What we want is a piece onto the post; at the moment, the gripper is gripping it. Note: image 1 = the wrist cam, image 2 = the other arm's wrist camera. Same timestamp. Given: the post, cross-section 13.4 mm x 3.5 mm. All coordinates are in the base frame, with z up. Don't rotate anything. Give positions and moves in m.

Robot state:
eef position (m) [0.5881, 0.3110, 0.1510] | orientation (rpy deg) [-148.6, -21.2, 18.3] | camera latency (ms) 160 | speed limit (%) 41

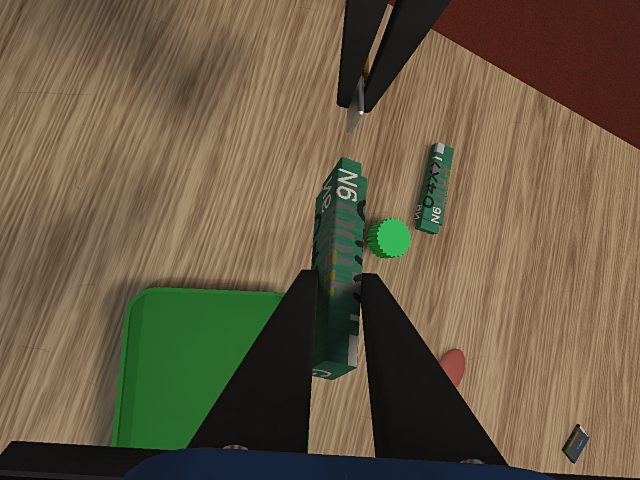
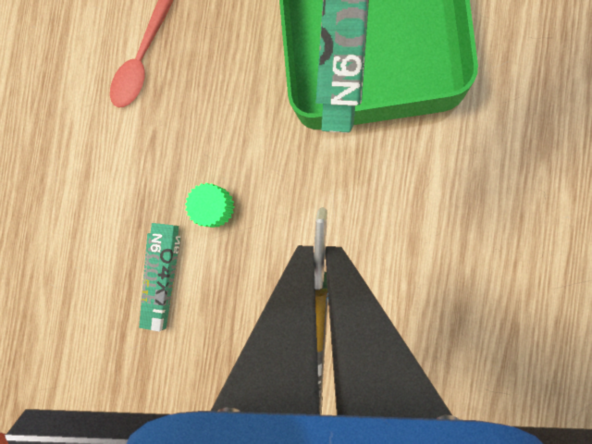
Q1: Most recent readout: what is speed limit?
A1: 41%
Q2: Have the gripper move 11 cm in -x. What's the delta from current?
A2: [-0.1100, 0.0000, 0.0000]
